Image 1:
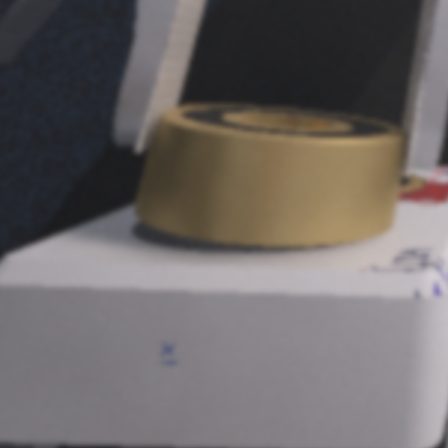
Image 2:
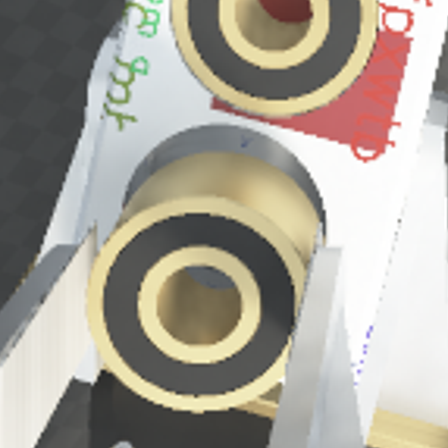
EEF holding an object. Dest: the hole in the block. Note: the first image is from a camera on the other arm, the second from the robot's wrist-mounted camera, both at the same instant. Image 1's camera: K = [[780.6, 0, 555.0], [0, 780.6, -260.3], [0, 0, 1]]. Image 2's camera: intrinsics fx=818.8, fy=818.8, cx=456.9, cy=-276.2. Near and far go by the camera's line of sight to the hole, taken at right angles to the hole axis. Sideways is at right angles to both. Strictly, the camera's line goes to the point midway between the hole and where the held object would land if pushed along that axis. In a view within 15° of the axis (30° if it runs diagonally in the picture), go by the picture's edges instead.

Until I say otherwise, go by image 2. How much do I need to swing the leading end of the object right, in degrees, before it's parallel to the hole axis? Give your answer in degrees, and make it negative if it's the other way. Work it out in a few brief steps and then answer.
Leading end at x=220, y=251
10 mm back along its center line: x=202, y=296
If it were straight, that would be at x=198, y=295
The difference has a component of 4.5 px right
At about 6.38 px/mm, that's 4.5 / 6.38 = 0.7 mm
Its tail end leans asin(0.7 / 10) = 4° that way, so its leading end points left
Answer: 4
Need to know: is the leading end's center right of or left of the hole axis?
right
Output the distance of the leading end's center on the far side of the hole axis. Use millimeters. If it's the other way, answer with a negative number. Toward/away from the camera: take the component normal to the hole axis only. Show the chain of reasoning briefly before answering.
Image 2: leading end at x=220, y=251, hole at x=223, y=226
Image 1: leading end at x=269, y=213, hole at x=268, y=222
Let g be the gap along the axis, d the offset away from image 2's camera, and s the offset to the right in image 2
s ≈ 1.5 mm
In image 2 it looks 3.3 mm out along the axis: 0.61 g + 0.79 d - 0.01 s = 3.3
In image 1 it looks 1.1 mm out along the axis: 0.98 g - 0.16 d - 0.09 s = 1.1
Solving: g = 1.7 mm, d = 2.9 mm
Answer: 2.9
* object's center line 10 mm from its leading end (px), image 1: x=285, y=135
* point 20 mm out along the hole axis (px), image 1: x=290, y=72
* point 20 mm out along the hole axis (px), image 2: x=176, y=316
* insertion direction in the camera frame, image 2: [0.06, -0.04, 1.00]
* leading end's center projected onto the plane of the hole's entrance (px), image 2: x=223, y=244
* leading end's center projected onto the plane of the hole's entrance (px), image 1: x=267, y=227
